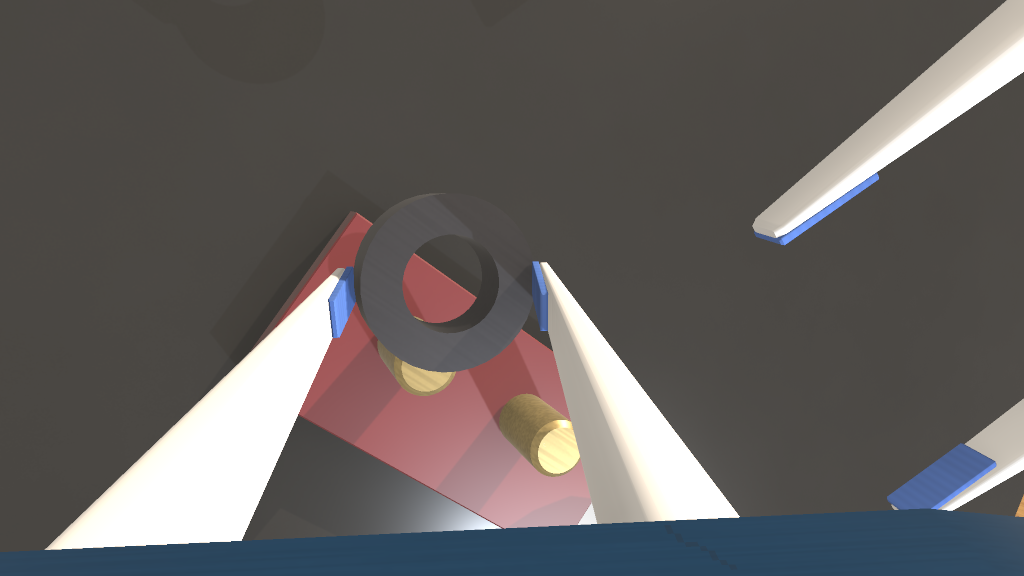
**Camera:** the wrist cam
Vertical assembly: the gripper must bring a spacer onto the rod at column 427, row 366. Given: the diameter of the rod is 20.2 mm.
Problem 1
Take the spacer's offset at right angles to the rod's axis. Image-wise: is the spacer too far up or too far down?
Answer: Too far up
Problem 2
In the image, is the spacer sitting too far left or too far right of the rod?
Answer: Left
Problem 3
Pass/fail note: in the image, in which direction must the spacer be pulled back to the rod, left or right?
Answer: Right
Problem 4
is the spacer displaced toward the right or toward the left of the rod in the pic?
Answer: toward the left
